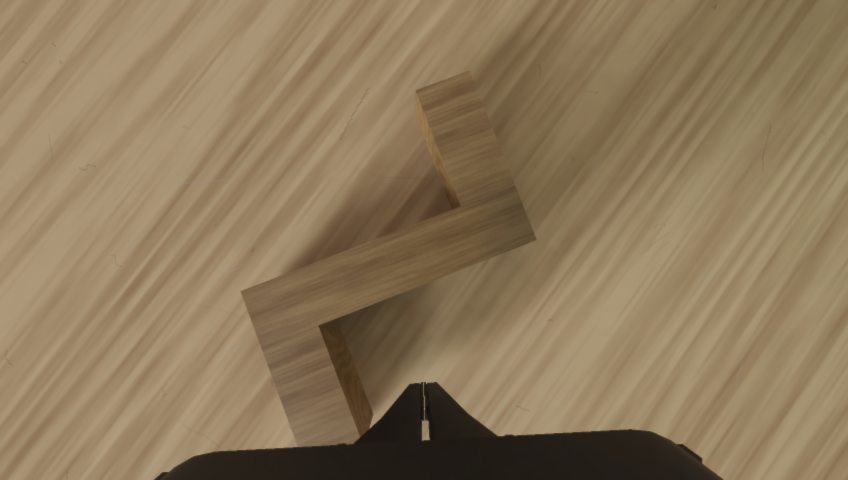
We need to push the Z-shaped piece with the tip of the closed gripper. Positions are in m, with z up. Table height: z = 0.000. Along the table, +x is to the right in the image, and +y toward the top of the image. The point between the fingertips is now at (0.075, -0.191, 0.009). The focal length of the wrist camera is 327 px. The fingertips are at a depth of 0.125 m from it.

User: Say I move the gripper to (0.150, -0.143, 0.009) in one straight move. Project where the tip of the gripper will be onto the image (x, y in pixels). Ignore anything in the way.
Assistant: (614, 263)

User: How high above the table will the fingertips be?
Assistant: 0.009 m

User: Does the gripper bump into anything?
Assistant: No.

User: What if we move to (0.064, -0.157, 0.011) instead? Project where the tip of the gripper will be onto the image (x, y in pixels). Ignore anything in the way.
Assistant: (396, 301)

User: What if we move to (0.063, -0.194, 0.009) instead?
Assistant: (393, 397)

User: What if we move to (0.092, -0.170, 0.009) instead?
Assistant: (466, 332)
